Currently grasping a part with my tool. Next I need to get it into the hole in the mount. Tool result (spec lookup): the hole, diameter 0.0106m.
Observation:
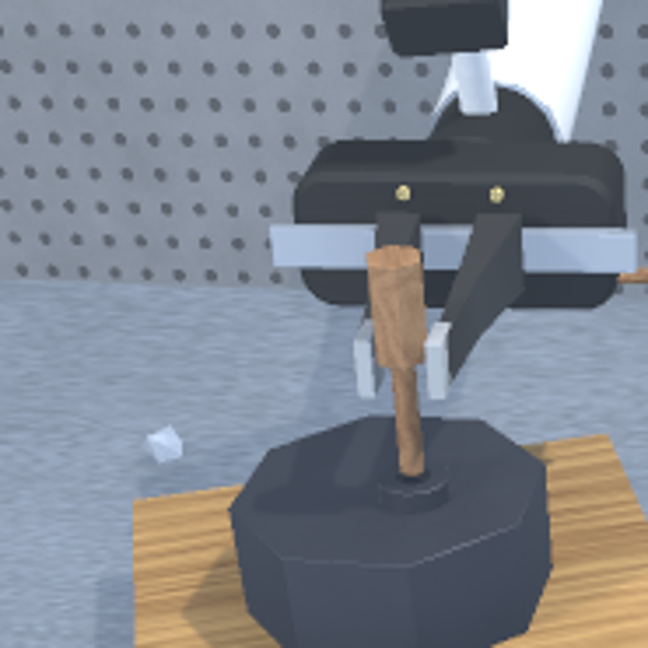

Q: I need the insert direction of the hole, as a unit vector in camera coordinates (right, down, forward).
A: [0.06, 0.81, 0.59]
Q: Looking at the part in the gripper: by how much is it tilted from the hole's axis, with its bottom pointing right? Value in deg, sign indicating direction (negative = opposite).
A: -1
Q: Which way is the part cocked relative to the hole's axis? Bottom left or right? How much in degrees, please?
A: 1° left
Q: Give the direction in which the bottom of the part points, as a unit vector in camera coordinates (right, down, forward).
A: [0.04, 0.81, 0.59]
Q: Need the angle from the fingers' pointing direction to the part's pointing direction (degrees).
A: 90
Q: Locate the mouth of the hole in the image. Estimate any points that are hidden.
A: [413, 475]
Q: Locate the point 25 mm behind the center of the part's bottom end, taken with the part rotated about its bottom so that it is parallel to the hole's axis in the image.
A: [404, 403]
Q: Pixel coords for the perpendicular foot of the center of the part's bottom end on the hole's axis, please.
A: [413, 469]
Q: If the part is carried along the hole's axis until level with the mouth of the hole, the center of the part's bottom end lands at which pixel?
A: [413, 477]
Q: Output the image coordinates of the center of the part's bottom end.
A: [412, 471]
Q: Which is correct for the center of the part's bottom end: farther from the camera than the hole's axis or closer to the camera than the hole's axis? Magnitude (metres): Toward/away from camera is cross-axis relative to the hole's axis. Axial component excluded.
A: Hard to tell from this view: somewhere between 0.0100 m closer and 0.0010 m farther. I'd look again from closer, or from another side.
